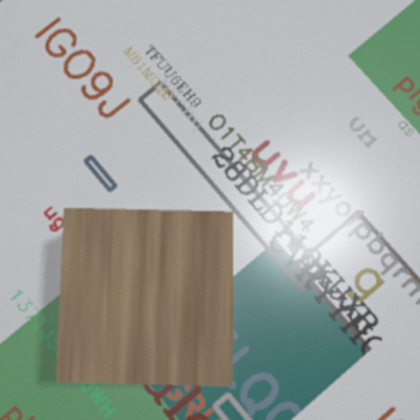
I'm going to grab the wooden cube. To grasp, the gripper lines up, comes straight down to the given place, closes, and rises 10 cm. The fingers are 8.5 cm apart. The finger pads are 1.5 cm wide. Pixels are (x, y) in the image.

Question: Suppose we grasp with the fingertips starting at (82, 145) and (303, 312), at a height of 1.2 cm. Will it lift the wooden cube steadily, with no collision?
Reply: No
